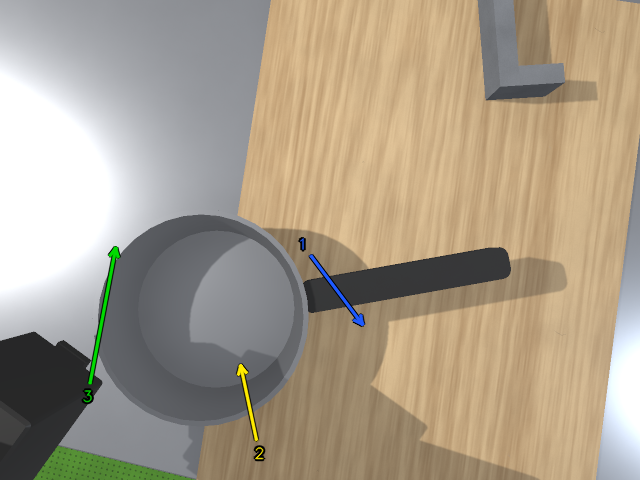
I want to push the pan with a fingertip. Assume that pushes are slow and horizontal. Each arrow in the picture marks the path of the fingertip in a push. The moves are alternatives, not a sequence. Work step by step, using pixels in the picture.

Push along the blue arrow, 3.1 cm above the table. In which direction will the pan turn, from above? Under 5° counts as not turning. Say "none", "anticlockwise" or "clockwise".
Center of mass: [226, 308]
Path: [311, 256] to [362, 324]
Looking along the push, its line passes 7.4 cm left of the center of mass.
Pushing on the left turns it clockwise.
Answer: clockwise

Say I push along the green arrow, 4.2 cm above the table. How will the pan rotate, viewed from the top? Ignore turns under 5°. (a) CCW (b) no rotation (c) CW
Center of mass: [226, 308]
Path: [90, 382] to [115, 248]
Looking along the push, its line passes 7.7 cm left of the center of mass.
Pushing on the left turns it clockwise.
Answer: c
